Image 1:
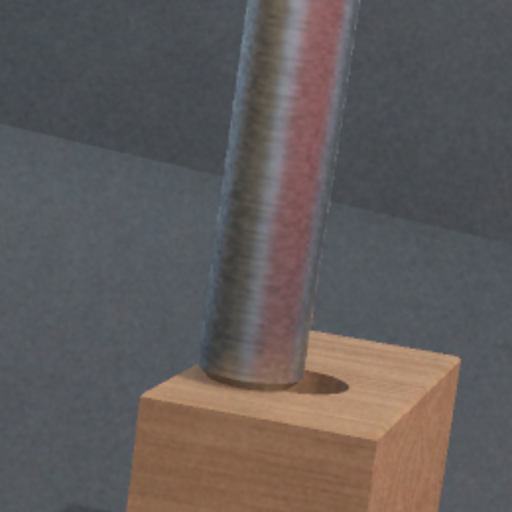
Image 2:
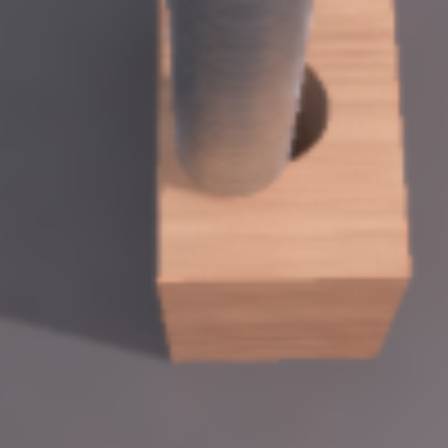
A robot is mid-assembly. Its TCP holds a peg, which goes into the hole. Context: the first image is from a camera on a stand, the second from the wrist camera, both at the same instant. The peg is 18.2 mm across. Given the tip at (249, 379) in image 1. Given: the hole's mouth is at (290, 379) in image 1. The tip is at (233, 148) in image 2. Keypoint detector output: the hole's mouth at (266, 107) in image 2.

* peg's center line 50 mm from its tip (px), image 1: (291, 87)
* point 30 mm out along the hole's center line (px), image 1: (313, 209)
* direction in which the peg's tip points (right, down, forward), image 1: [-0.15, 0.97, 0.21]
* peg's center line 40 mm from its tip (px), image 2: (238, 30)
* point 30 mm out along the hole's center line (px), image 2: (271, 15)
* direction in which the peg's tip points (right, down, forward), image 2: [-0.11, 0.33, 0.94]
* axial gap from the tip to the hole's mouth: 0.3 mm
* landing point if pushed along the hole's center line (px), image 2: (233, 149)
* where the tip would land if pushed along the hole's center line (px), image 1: (248, 381)

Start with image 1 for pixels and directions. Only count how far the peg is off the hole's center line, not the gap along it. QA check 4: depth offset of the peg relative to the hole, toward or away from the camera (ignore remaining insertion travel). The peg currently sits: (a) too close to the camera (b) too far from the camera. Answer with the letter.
a

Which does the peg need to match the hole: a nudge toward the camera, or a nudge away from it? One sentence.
It needs a nudge away from the camera.
